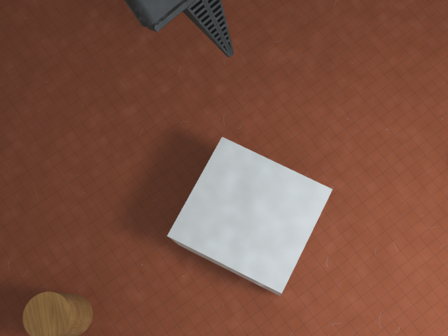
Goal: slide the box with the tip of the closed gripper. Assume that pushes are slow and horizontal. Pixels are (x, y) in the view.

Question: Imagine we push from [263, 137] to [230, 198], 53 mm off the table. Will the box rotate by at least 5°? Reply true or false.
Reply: true
